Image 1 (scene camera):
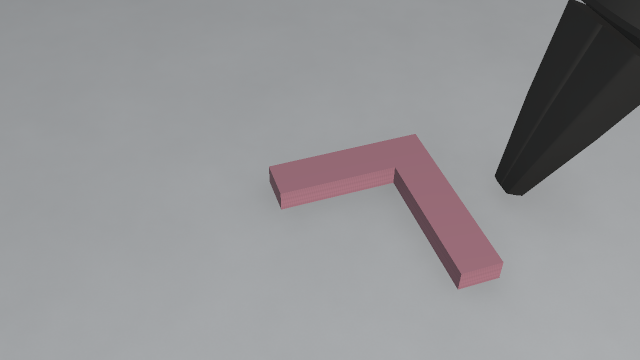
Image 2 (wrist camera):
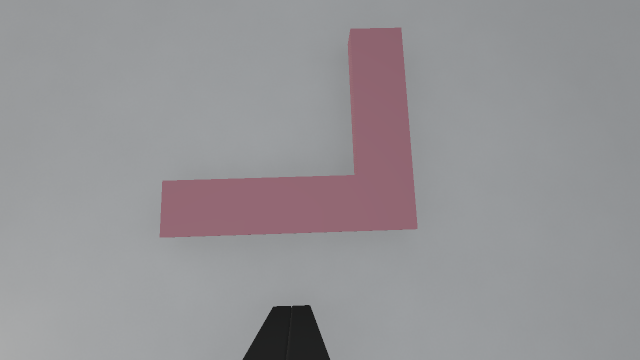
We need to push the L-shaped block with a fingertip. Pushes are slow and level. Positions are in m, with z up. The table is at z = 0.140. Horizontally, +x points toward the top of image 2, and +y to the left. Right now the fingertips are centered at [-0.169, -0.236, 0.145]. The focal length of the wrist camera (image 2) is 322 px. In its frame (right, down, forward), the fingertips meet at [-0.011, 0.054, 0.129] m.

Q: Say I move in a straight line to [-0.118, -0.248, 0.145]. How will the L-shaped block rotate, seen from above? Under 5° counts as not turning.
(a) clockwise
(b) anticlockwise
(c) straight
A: c
